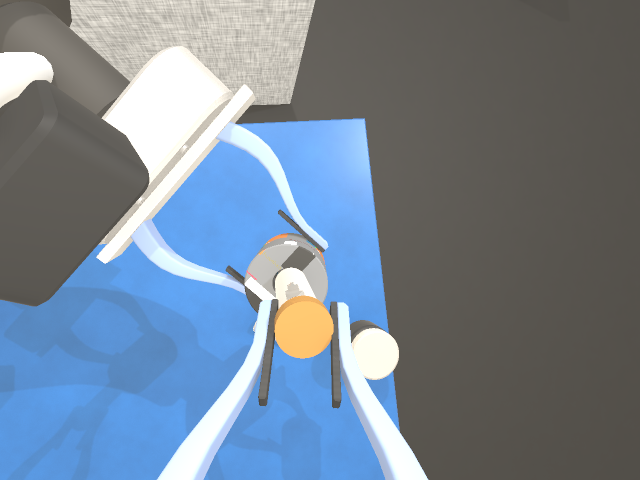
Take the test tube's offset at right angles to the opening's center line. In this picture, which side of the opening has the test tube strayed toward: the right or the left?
It has strayed toward the right.
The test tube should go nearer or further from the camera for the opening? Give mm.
Further, 1.6 mm.
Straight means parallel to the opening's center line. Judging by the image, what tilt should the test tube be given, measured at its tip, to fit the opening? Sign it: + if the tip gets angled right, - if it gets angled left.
7°
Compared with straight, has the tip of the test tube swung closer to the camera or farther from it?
farther
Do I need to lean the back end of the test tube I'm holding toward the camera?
No.
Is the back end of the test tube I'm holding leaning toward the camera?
Yes.
